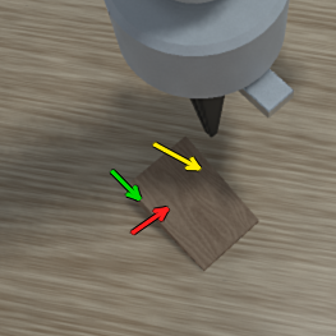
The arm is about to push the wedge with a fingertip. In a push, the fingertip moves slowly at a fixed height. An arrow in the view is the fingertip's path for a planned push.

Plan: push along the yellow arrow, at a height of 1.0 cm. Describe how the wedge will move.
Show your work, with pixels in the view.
The push goes from (155, 144) to (198, 168).
In the view, it goes mostly right.
The center of mass is at (185, 197).
The push's line passes above the center of mass.
Pushing right, above the center of mass, turns it clockwise.
Answer: It slides, and turns clockwise by about 25° (seen from above).
